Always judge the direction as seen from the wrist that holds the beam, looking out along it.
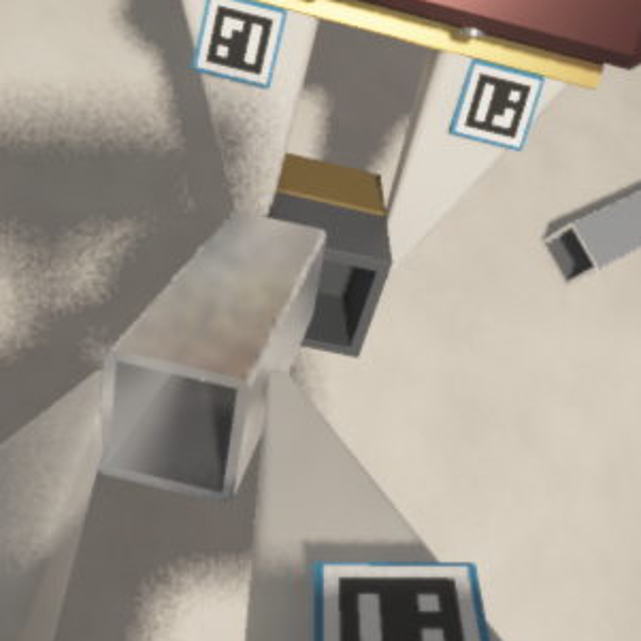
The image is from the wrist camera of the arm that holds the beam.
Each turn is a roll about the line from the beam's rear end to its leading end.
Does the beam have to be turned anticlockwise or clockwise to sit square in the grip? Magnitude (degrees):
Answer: Anticlockwise, 9 deg

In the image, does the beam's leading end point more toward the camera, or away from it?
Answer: Away
